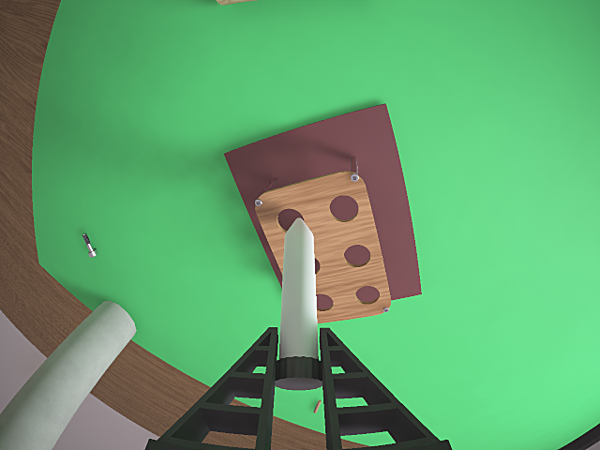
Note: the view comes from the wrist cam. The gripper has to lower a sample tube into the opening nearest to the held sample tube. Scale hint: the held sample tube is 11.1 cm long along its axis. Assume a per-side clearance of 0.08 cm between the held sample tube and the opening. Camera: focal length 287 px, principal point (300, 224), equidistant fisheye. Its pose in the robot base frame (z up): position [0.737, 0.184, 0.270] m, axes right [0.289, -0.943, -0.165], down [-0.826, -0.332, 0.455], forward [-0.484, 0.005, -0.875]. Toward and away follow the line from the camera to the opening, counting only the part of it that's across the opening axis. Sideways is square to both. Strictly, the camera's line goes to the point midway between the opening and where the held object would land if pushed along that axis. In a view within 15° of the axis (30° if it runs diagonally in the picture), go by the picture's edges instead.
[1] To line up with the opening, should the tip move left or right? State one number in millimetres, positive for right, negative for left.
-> -5.4
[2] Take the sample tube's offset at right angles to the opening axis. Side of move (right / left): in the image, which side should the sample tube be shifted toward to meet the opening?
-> Left
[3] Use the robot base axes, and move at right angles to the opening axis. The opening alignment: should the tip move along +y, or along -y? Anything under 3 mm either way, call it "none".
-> +y
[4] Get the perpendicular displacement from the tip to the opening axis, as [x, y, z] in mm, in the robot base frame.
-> [-6.1, 5.7, 0.0]
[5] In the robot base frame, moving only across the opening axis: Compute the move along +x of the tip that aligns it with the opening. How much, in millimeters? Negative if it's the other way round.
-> -6.1
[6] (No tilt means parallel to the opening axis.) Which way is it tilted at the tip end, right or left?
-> left
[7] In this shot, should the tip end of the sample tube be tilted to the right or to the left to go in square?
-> It should be tilted to the right.
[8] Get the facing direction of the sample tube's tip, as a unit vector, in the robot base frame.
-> [0.20, 0.23, -0.95]
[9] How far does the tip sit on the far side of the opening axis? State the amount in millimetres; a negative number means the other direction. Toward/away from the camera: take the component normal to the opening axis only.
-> -6.4
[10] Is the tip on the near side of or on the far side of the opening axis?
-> Near side
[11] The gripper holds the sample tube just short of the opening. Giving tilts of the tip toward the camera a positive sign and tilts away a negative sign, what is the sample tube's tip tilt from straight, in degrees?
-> +11°
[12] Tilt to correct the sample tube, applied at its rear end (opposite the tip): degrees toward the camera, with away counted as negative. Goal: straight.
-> 11°
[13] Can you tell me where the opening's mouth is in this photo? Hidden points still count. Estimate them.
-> (290, 221)
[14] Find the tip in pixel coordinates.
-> (299, 220)
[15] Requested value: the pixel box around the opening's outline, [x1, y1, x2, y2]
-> [276, 208, 304, 233]
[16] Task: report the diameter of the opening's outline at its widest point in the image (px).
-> 28 px
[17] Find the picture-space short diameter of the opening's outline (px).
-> 24 px
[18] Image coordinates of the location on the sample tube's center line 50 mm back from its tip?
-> (298, 278)
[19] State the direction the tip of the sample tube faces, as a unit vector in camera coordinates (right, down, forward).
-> [0.00, -0.67, 0.74]
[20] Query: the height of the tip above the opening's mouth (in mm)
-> 5.4 mm
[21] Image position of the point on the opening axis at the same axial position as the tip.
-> (288, 224)
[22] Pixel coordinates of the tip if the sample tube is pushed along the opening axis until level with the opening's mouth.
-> (300, 217)
